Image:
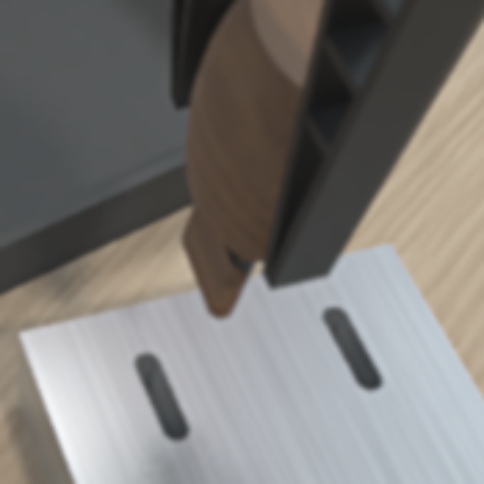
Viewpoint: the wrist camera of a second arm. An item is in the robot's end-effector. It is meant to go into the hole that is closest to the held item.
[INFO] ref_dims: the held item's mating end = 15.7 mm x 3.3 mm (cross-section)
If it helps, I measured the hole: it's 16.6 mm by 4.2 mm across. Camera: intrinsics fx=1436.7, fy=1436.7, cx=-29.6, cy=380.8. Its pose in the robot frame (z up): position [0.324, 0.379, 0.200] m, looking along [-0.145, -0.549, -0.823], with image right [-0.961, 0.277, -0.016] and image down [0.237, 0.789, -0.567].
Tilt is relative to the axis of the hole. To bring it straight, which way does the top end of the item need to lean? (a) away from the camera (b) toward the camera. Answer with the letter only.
b
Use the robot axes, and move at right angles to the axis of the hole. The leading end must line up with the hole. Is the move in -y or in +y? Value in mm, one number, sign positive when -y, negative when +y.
-2
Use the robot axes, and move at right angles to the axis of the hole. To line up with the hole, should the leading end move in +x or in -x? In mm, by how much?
+x, 4 mm
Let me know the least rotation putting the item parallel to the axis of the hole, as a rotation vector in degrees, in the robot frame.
[2, 9, 0]
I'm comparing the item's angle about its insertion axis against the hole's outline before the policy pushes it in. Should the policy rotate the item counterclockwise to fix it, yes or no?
Yes.
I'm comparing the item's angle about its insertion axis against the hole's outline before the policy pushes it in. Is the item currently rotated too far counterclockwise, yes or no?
No.
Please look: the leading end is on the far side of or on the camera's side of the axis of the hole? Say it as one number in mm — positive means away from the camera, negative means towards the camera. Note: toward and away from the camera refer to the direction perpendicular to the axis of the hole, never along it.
4
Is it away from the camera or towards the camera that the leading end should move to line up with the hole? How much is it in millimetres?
Towards, 4 mm
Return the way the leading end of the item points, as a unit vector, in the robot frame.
[0.16, -0.03, -0.99]
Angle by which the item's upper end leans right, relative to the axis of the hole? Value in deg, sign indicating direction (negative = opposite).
9
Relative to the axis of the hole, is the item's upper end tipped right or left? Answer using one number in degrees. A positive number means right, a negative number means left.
9
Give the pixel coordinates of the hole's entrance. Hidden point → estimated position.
(161, 396)
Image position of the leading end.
(205, 276)
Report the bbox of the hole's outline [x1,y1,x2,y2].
[129, 350, 194, 443]
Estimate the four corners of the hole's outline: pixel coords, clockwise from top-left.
(129, 356), (155, 350), (194, 436), (167, 443)
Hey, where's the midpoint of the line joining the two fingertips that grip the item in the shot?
(245, 181)
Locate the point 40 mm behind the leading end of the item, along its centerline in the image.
(303, 57)
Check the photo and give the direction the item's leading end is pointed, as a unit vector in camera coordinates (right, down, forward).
[-0.15, 0.57, 0.81]
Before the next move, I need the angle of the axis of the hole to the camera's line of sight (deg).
35°
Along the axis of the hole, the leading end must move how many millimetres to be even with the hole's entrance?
25 mm
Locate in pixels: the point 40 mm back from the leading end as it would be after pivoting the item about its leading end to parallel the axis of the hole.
(246, 57)
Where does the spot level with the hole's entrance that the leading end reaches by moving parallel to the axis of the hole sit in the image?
(185, 380)
